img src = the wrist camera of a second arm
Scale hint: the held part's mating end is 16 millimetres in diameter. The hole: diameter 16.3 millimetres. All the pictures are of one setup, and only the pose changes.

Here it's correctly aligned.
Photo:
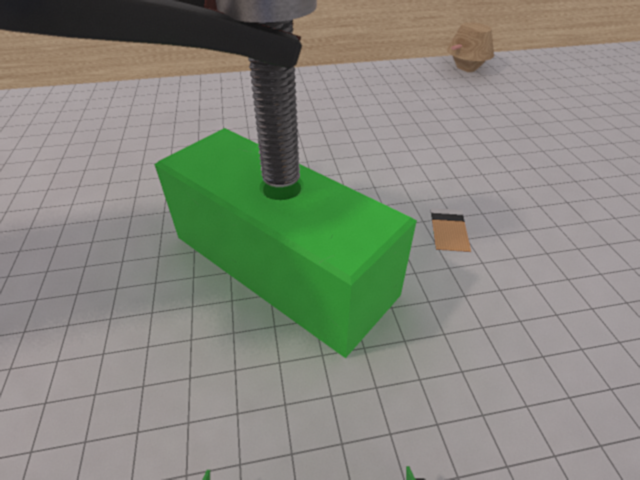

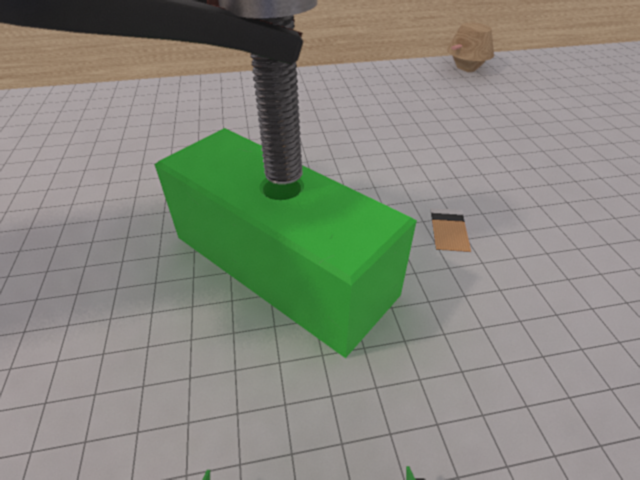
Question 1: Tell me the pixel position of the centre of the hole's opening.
[281, 186]

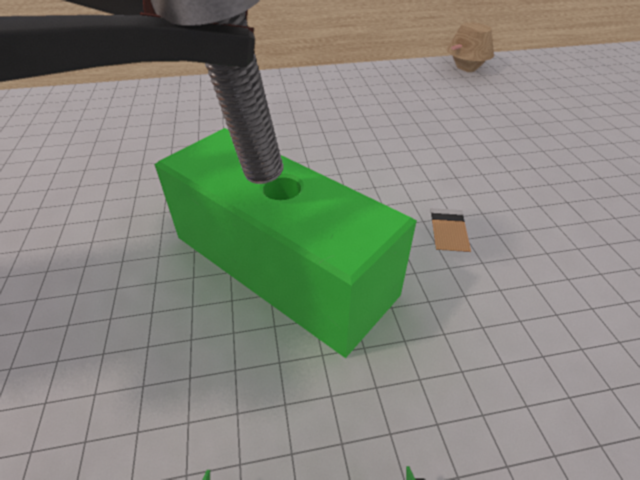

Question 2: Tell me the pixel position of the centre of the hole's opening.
[281, 186]

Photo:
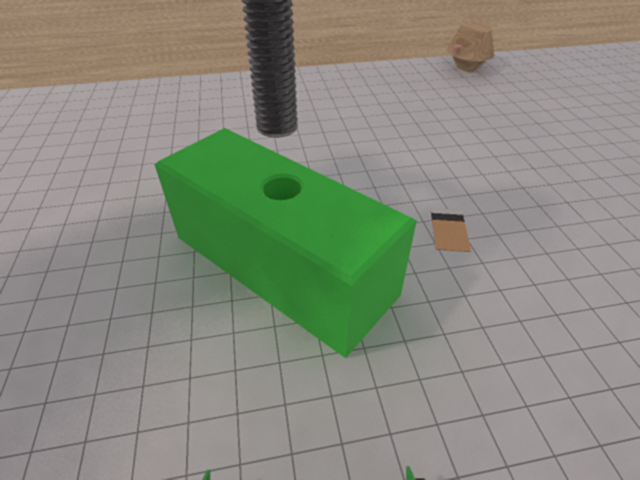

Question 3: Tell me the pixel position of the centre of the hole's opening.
[281, 186]

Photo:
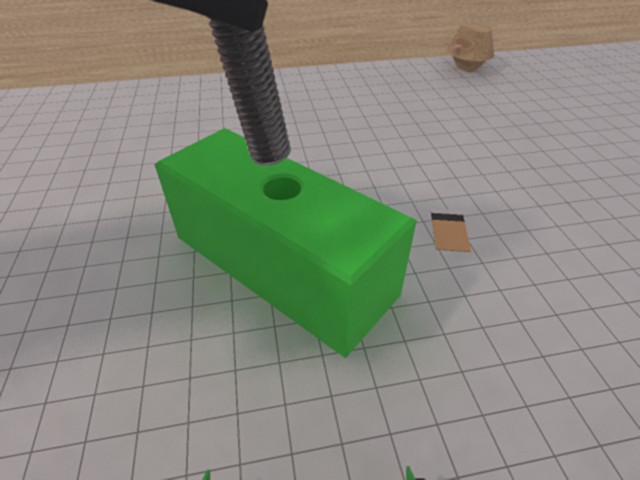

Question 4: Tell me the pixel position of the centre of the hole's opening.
[281, 186]

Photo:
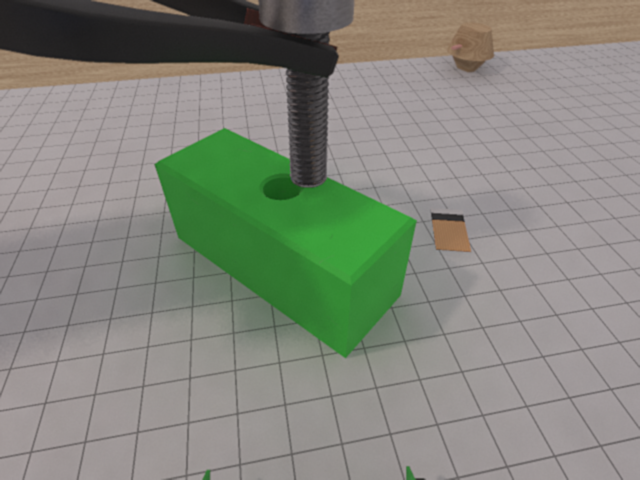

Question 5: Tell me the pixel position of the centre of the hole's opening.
[281, 186]

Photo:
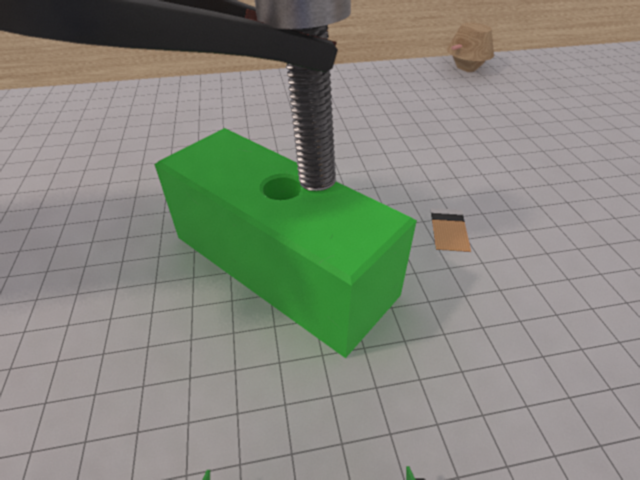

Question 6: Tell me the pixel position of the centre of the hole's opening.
[281, 186]

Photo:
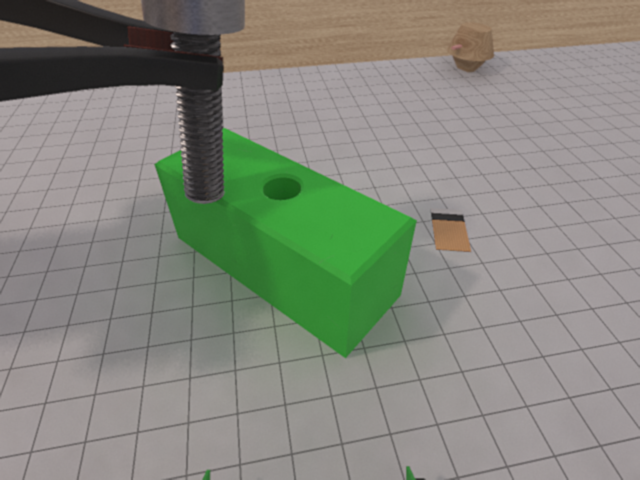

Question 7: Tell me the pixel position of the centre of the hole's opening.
[281, 186]
